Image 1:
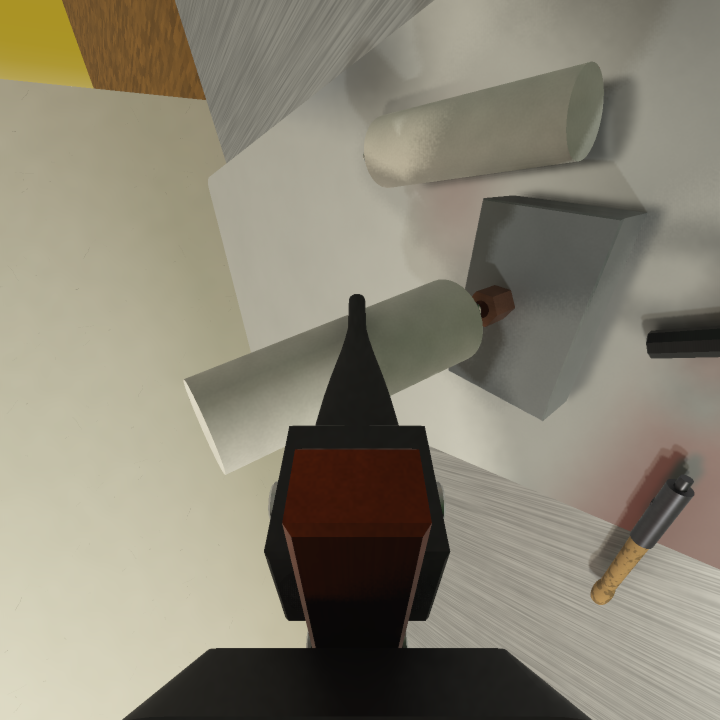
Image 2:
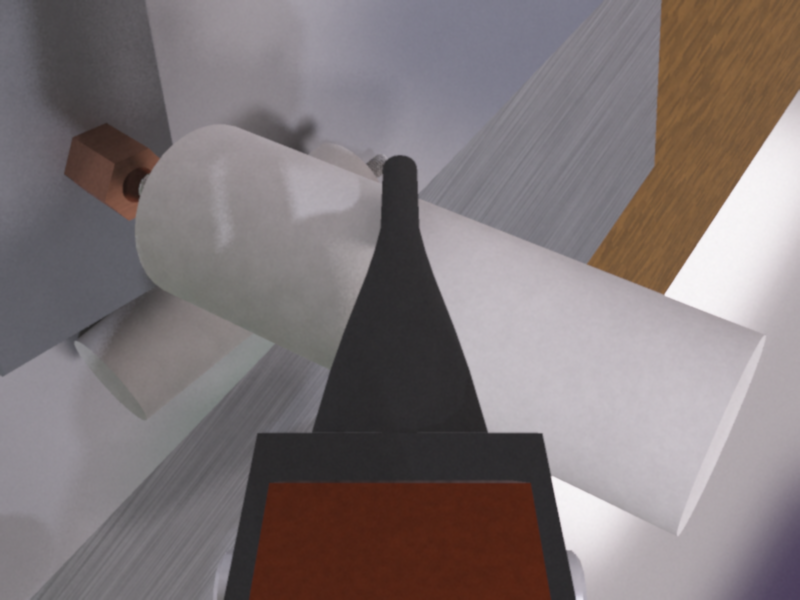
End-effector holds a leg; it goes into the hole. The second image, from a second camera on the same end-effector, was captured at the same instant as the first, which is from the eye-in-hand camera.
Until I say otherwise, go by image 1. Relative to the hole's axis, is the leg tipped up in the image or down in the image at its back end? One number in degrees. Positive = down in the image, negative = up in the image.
1.5

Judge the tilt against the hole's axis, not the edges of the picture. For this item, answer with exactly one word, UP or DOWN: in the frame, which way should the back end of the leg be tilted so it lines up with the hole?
UP

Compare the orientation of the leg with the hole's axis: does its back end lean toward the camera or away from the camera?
away

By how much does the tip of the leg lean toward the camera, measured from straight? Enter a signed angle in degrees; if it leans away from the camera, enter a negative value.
6.3°

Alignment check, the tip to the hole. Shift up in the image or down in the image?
down

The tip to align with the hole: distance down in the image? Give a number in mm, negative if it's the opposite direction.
1

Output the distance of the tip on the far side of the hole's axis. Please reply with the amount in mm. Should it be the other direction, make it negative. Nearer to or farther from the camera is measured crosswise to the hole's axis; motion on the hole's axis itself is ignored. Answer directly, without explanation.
1

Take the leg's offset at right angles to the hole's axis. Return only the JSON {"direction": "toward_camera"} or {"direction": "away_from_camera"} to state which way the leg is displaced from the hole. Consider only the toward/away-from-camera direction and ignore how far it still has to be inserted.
{"direction": "away_from_camera"}
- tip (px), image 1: (475, 309)
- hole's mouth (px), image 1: (480, 309)
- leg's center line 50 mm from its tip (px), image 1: (376, 352)
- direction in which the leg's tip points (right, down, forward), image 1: [0.81, -0.35, 0.47]
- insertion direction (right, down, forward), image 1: [0.77, -0.31, 0.56]
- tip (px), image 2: (151, 187)
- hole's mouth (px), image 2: (138, 185)
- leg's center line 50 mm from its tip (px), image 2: (359, 278)
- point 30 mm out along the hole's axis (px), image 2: (246, 253)
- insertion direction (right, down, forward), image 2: [-0.77, -0.46, 0.45]
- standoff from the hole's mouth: 2 mm
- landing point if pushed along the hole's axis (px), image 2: (144, 183)
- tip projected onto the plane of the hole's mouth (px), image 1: (478, 308)
